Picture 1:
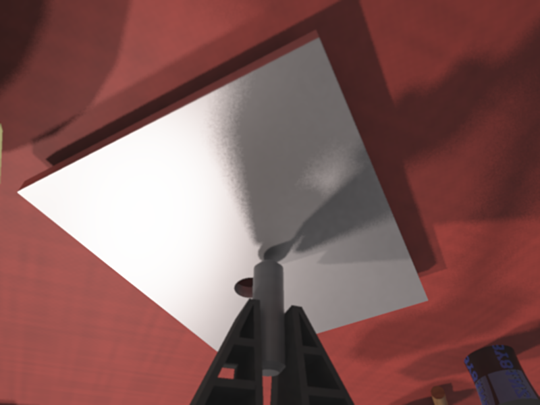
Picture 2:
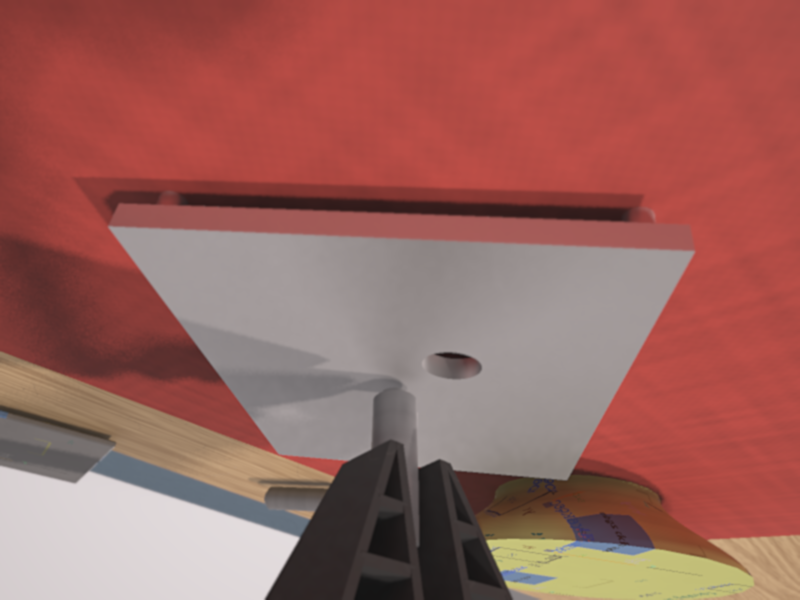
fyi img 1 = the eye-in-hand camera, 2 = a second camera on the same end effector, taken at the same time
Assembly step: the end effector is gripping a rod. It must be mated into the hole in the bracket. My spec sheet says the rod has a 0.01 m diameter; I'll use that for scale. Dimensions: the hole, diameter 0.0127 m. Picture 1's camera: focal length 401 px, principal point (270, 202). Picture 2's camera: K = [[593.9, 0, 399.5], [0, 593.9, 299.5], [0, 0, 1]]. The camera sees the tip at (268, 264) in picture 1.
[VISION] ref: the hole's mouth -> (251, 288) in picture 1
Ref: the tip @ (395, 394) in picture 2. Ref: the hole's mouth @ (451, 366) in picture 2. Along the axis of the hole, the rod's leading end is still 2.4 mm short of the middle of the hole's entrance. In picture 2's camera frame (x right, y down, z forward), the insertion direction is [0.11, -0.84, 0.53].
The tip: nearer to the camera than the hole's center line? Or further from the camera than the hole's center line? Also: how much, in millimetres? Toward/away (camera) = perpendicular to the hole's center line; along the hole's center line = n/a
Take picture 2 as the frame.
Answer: 12.5 mm further

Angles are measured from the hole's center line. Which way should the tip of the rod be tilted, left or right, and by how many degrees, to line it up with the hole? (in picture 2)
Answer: Right, 6 degrees

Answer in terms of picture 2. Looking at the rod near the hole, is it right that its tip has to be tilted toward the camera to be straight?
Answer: Yes

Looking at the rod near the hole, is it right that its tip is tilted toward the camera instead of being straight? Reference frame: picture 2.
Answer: No

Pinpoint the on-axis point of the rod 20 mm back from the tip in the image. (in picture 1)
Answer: (268, 321)

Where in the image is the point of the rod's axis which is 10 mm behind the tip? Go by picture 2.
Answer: (394, 434)

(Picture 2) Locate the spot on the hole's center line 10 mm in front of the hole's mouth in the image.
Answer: (448, 410)

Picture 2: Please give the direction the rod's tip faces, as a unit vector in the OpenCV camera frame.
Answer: [0.01, -0.77, 0.63]

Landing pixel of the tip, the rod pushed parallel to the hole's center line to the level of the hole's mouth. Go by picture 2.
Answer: (396, 384)

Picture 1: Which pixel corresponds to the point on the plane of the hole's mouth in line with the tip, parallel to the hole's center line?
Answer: (268, 259)

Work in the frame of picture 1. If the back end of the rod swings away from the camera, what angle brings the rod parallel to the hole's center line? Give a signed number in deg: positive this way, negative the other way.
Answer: -9

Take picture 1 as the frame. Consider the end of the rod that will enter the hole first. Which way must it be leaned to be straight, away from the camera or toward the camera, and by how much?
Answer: Away from the camera, 9°

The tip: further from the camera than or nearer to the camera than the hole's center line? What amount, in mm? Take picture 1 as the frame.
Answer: 16.0 mm nearer
